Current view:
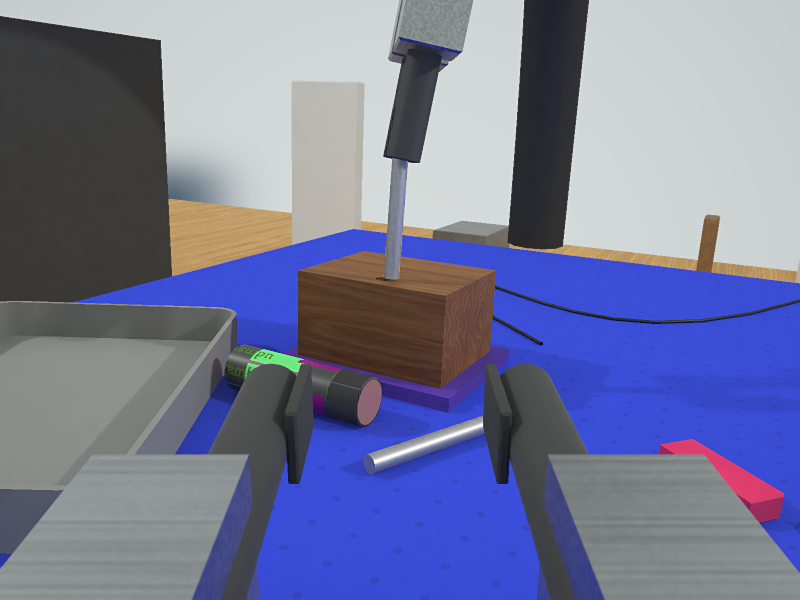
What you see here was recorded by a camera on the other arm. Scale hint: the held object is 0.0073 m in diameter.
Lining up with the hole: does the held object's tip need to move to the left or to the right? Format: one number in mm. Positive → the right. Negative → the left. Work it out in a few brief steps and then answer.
Lower end at (391, 278), hole at (384, 278)
Gap along the axis ≈ 1.4 mm
Pushed straight in, it lands at (391, 280)
Its miss has a component of 7.2 px to the right
Scale that way ≈ 2.13 px/mm
Offset = 7.2 / 2.13 = 3.4 mm
Answer: -3.4
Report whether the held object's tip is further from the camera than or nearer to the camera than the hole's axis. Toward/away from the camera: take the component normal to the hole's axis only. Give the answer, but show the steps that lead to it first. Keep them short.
Lower end at (391, 278), hole at (384, 278)
Gap along the axis ≈ 1.4 mm
Pushed straight in, it lands at (391, 280)
Its miss has a component of 1.8 px nearer to the camera
Scale that way ≈ 0.5 px/mm
Offset = 1.8 / 0.5 = 3.6 mm
Answer: nearer
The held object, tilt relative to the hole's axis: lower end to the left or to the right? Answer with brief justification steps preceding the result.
Lower end at (391, 278)
50 mm back along its center line: (399, 169)
If it were straight, that would be at (395, 169)
The difference has a component of 4.1 px to the right
At about 2.22 px/mm, that's 4.1 / 2.22 = 1.8 mm
Its top leans asin(1.8 / 50) = 2° that way, so its lower end points to the left
Answer: left
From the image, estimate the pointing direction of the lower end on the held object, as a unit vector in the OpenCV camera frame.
[-0.08, 0.98, 0.18]
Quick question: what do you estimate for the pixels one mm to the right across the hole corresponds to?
2.1
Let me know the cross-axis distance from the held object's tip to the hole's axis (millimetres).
4.9 mm
